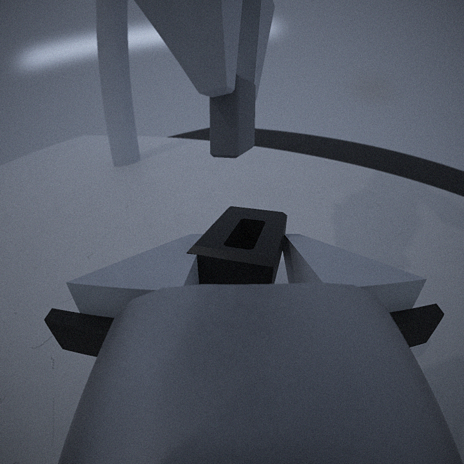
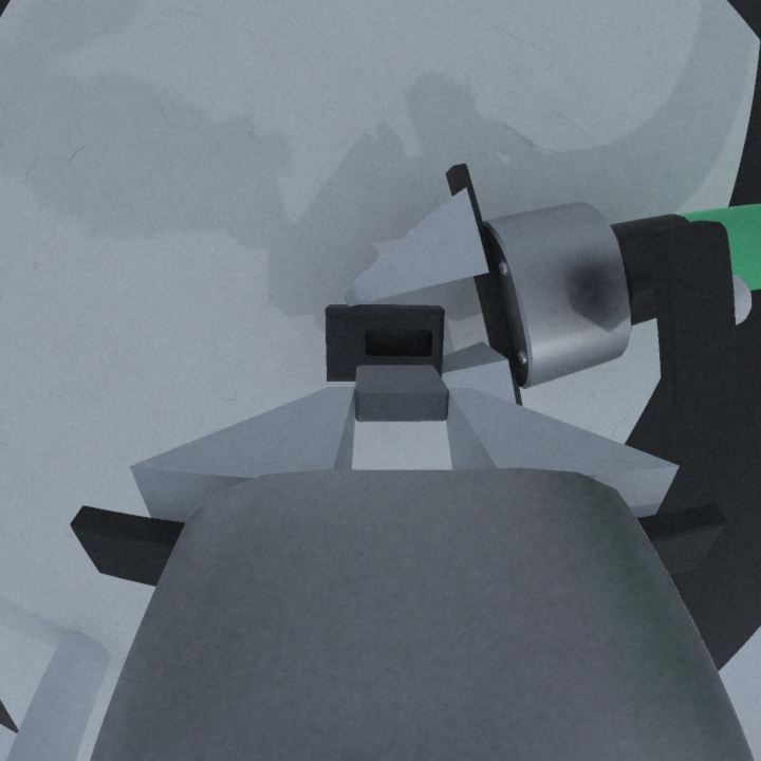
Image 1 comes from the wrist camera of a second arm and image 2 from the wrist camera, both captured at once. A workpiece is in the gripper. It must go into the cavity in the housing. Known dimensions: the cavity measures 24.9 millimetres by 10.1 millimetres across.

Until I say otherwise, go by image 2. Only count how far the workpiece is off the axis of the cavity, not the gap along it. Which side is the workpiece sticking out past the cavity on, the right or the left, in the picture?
left

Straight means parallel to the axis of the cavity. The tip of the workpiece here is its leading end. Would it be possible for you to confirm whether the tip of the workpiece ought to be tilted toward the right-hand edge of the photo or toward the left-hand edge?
It ought to be tilted toward the right-hand edge.

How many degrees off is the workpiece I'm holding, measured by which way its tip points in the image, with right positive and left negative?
-3°

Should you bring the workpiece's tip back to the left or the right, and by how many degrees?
The right, 3°

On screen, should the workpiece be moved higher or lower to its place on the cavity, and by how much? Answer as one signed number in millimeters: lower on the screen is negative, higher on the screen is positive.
+6 mm

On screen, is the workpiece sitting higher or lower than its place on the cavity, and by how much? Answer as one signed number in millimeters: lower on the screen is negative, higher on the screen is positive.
-6 mm
